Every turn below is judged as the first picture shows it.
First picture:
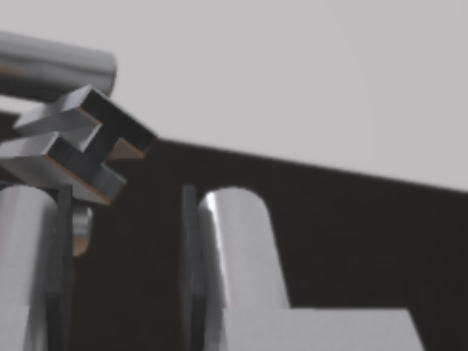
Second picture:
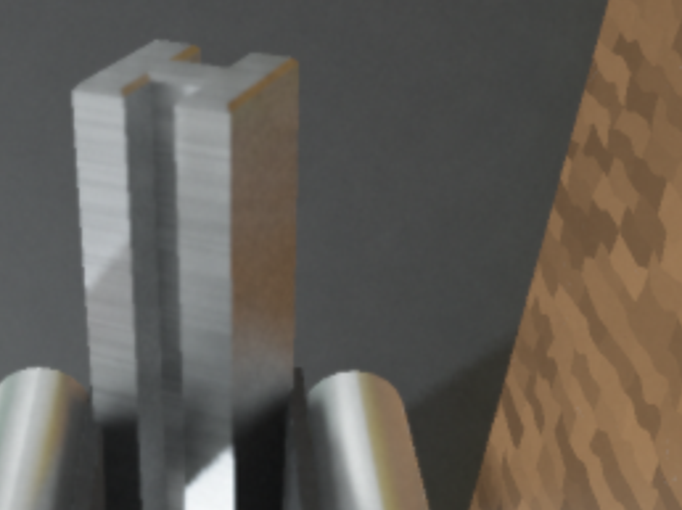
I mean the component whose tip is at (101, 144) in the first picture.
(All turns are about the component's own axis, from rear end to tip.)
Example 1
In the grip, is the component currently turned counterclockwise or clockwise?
Clockwise

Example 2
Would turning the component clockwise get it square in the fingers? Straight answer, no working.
No
